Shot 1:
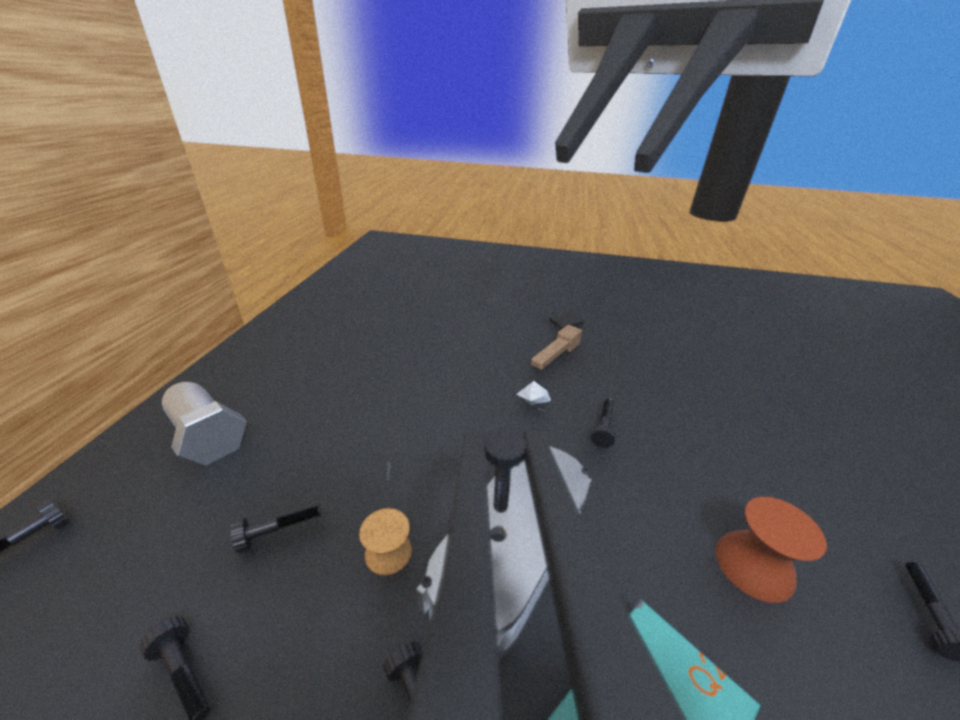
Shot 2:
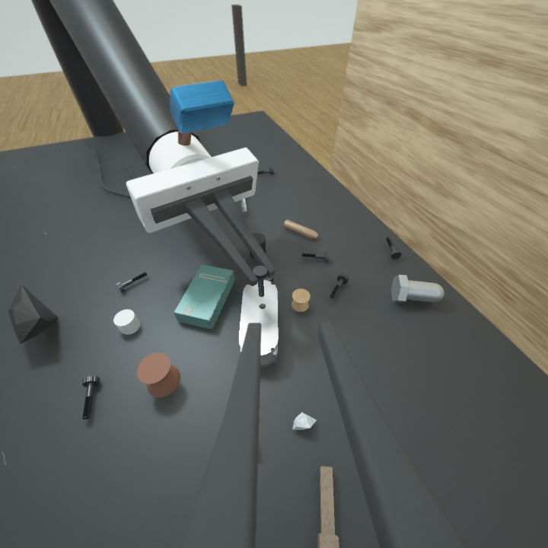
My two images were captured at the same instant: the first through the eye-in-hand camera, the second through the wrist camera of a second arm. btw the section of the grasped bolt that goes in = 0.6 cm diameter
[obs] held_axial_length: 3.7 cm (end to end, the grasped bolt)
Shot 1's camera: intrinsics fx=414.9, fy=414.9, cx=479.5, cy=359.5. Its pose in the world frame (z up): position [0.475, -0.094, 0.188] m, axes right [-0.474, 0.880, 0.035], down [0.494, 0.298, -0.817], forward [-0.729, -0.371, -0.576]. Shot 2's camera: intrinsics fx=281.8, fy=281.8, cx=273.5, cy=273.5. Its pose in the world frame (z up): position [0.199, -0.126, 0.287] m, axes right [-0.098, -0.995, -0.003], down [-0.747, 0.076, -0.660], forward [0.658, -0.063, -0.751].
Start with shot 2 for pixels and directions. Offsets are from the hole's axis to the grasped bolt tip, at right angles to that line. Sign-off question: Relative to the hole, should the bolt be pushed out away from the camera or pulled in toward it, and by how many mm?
In toward the camera, 0.7 mm
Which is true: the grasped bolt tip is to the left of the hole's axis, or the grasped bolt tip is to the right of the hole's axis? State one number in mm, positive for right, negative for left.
-0.2
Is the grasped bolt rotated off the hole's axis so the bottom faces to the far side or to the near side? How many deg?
2.6° to the near side
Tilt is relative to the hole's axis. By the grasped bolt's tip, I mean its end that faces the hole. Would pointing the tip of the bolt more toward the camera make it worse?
Yes
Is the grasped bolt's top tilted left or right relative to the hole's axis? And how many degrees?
0.1° left
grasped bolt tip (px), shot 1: [500, 506]
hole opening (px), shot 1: [498, 533]
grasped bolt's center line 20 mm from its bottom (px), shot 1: [503, 474]
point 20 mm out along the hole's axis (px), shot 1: [501, 504]
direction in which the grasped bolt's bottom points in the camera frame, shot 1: [-0.01, 0.79, 0.61]
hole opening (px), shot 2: [262, 306]
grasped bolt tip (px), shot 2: [261, 295]
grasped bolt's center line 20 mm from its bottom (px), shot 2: [260, 282]
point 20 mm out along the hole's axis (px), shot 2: [261, 295]
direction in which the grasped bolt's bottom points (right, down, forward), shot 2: [0.01, 0.69, 0.72]
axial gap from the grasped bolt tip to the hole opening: 19.4 mm
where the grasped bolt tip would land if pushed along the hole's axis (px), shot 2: [262, 305]
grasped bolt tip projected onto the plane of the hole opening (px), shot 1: [497, 535]
